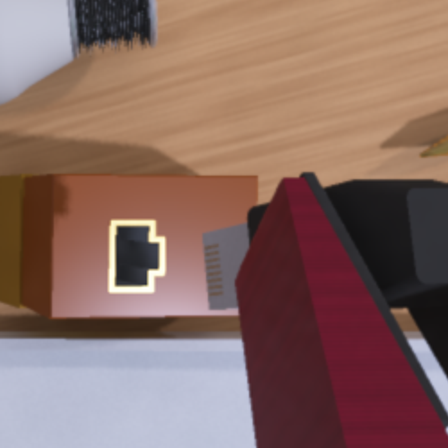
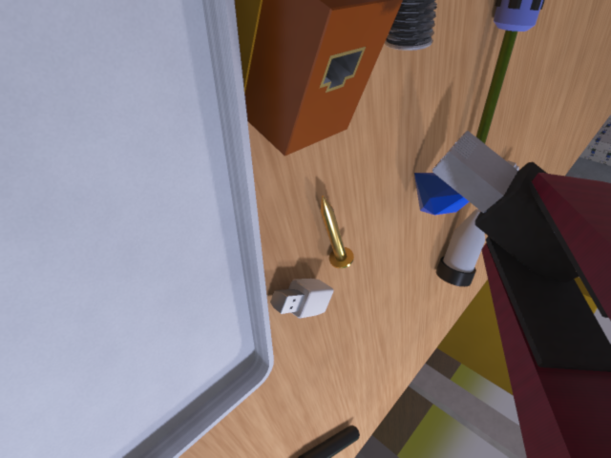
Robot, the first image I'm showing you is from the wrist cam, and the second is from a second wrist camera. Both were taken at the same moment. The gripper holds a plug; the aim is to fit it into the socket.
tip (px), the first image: (223, 271)
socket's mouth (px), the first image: (132, 256)
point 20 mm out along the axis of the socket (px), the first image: (179, 263)
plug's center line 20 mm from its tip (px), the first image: (320, 255)
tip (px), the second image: (449, 150)
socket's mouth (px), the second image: (342, 67)
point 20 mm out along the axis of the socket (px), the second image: (400, 112)
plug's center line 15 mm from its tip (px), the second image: (501, 192)
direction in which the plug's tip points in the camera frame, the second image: [-0.75, -0.65, 0.11]
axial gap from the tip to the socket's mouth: 0.0351 m
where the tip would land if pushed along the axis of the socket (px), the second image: (343, 66)
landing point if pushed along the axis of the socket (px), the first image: (130, 256)

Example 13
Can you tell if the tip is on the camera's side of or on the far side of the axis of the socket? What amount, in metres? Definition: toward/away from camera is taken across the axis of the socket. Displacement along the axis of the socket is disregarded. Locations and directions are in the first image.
0.0002 m to the camera's side

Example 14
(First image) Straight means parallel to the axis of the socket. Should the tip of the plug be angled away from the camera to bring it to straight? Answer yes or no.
yes

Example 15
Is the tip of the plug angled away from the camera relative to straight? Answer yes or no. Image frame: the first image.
no
